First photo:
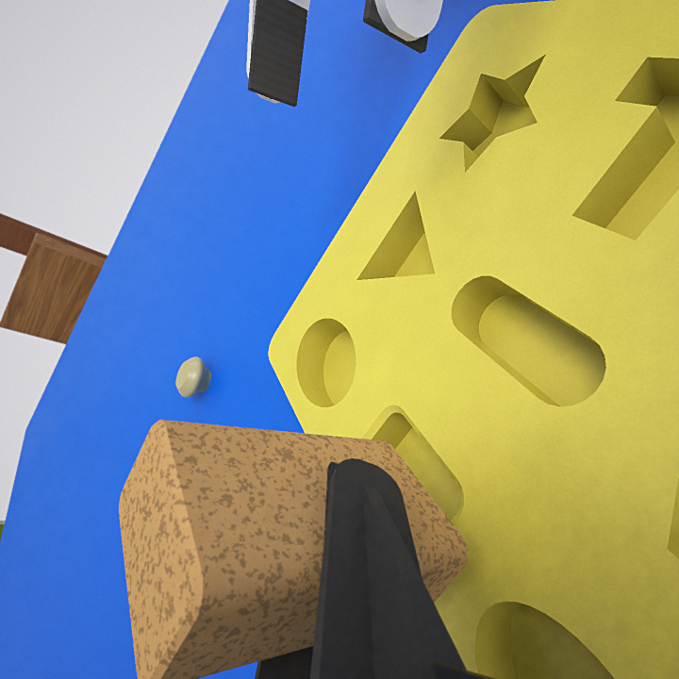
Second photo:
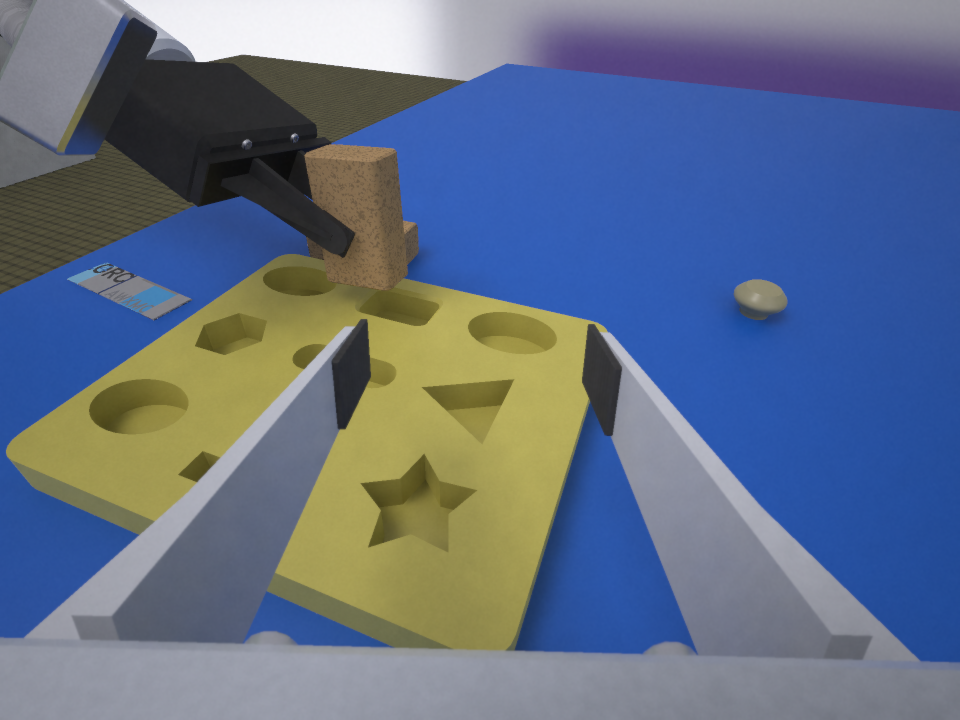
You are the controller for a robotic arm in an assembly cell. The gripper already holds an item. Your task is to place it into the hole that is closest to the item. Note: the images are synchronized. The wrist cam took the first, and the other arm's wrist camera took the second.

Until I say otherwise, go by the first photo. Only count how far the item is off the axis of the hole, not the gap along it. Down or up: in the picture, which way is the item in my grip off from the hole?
down
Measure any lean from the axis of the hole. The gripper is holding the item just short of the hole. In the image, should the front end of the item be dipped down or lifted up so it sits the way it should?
down
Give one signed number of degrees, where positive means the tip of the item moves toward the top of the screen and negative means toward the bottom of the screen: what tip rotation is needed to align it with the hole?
-5
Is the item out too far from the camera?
No
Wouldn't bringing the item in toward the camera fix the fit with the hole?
No
